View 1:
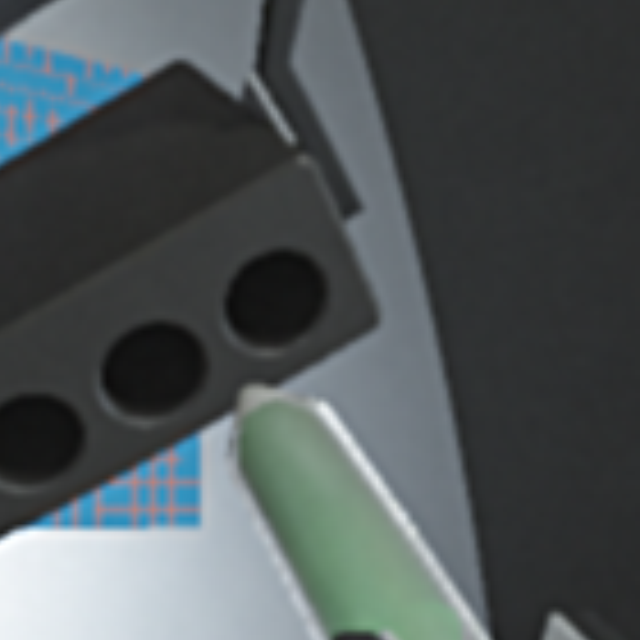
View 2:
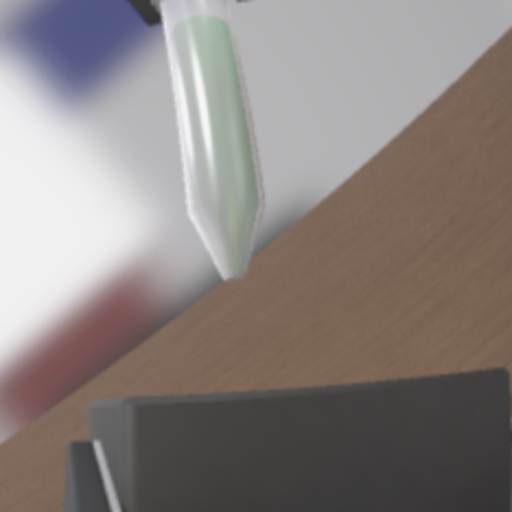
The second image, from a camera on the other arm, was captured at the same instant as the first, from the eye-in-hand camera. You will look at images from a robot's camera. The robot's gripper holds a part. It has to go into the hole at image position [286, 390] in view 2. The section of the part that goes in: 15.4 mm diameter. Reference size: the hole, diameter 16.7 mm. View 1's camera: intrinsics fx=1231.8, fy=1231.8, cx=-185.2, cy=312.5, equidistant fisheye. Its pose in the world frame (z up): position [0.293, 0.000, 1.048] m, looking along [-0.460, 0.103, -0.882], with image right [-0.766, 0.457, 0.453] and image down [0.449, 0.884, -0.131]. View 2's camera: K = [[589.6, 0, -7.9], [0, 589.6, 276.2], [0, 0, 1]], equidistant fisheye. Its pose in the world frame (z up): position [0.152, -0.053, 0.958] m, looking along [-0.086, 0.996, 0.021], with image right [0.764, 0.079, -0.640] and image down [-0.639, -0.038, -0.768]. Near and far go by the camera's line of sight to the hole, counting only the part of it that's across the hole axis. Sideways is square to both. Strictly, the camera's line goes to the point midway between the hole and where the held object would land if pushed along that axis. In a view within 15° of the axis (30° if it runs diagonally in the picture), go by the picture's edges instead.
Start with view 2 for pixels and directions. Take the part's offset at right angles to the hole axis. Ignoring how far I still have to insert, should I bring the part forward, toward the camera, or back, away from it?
I should bring it back.
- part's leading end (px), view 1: [251, 397]
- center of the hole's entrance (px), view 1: [153, 374]
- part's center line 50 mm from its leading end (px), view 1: [386, 620]
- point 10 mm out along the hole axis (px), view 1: [169, 405]
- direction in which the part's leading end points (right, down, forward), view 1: [0.01, -0.41, 0.91]
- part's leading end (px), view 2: [233, 279]
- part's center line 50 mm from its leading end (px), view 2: [203, 53]
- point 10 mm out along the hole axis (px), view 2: [283, 338]
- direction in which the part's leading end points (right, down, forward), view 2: [-0.01, 0.97, -0.22]
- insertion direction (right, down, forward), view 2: [0.00, 0.97, -0.23]
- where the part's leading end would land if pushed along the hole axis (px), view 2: [241, 393]
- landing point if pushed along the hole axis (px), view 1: [208, 332]
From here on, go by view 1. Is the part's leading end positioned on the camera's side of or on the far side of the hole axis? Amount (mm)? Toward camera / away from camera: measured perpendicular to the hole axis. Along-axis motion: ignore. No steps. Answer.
camera's side, 1.2 mm
